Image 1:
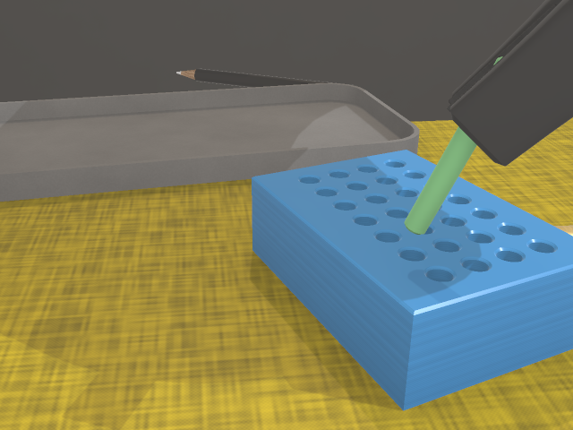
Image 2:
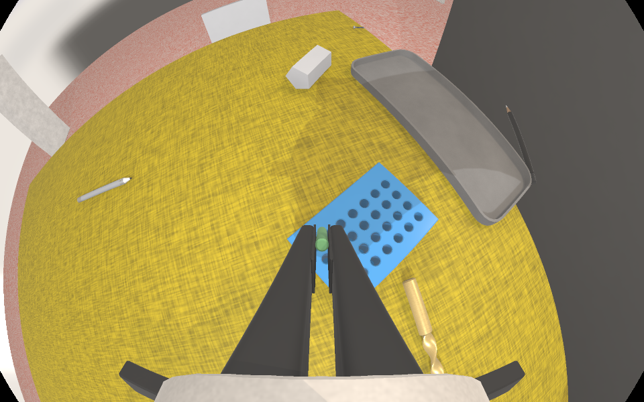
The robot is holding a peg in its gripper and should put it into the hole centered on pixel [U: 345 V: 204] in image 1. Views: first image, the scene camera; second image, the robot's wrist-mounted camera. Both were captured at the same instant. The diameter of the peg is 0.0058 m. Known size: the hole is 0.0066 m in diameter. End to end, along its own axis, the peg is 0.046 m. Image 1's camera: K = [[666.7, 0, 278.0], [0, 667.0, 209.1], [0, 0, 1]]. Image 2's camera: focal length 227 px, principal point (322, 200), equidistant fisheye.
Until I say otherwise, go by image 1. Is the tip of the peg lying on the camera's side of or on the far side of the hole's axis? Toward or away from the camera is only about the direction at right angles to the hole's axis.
Camera's side

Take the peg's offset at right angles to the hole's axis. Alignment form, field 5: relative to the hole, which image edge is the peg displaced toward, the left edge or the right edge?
Right edge

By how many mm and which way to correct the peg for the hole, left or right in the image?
19 mm left

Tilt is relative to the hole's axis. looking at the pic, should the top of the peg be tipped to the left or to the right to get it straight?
left

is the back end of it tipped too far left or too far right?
right

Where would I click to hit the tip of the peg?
(413, 229)

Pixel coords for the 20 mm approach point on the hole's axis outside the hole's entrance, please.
(348, 141)

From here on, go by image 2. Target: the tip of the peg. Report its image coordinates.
(322, 231)

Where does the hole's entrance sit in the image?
(364, 203)

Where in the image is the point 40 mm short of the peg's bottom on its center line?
(322, 242)

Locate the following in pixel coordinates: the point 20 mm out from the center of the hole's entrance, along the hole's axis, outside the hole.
(368, 191)

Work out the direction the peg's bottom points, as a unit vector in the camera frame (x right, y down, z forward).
[0.00, 0.00, 1.00]

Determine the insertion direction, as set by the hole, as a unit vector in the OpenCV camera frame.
[0.03, 0.37, 0.93]

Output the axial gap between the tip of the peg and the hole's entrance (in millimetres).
9 mm

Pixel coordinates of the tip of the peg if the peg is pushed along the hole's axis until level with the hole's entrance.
(322, 234)

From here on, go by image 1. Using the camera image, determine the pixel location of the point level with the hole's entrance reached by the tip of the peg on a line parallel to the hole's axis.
(410, 260)

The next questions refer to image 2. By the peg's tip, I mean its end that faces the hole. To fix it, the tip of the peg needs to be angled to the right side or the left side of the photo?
It needs to be angled to the right side.

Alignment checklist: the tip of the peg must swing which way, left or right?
right
